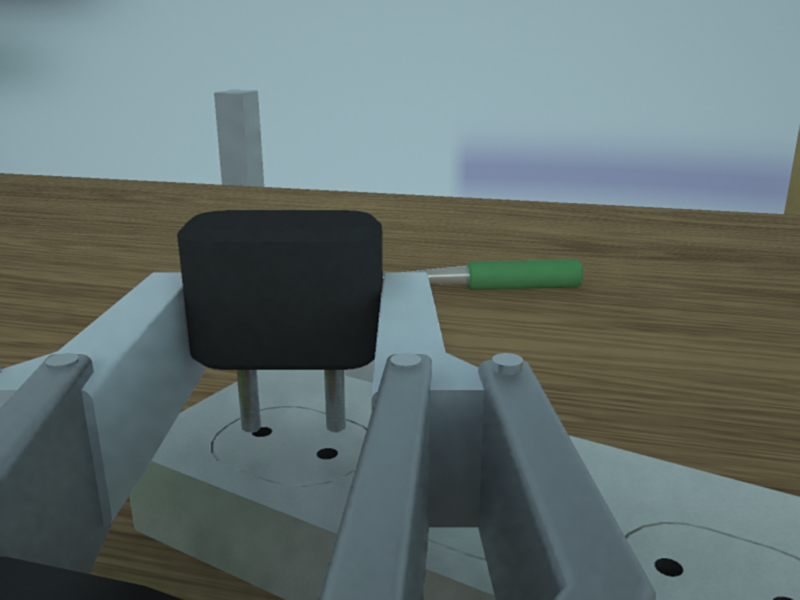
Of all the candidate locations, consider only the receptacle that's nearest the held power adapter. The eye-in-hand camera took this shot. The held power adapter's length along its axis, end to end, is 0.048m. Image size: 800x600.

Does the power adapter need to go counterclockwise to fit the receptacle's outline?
No
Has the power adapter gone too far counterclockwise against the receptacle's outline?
Yes
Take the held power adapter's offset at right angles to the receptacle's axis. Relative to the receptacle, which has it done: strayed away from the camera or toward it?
toward
